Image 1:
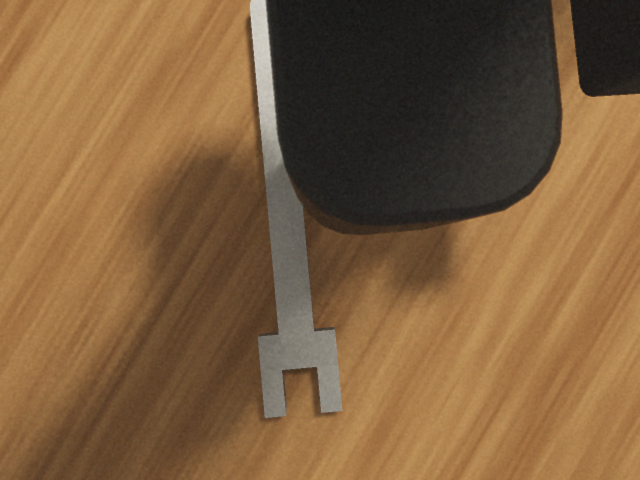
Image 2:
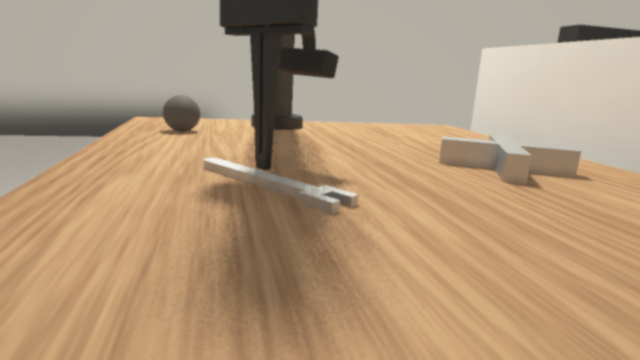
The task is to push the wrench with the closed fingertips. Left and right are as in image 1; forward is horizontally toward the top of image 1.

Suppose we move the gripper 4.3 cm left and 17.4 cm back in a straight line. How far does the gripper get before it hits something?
About 4.5 cm
